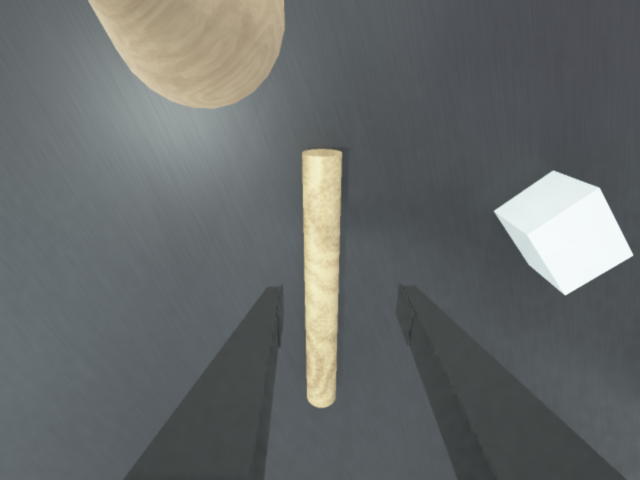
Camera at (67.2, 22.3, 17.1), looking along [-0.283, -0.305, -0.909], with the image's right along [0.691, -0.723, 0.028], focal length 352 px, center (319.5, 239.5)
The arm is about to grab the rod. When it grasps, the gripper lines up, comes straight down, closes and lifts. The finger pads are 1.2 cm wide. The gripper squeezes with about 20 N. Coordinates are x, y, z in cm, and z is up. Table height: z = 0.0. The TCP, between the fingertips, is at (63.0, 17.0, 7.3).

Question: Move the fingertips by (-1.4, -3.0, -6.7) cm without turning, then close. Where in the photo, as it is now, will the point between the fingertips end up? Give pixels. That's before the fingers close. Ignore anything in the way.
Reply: (352, 276)

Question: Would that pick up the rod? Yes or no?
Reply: No

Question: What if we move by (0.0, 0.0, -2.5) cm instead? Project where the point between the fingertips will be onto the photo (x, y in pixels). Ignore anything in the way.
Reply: (335, 263)

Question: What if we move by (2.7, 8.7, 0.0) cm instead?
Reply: (161, 16)

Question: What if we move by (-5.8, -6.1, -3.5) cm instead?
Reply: (339, 395)

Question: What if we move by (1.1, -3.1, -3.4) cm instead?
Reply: (401, 280)

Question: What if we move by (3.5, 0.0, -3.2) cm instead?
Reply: (398, 195)

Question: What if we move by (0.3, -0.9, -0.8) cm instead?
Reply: (360, 296)

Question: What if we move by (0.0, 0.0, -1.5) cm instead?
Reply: (337, 277)

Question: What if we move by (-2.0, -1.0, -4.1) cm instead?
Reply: (318, 287)
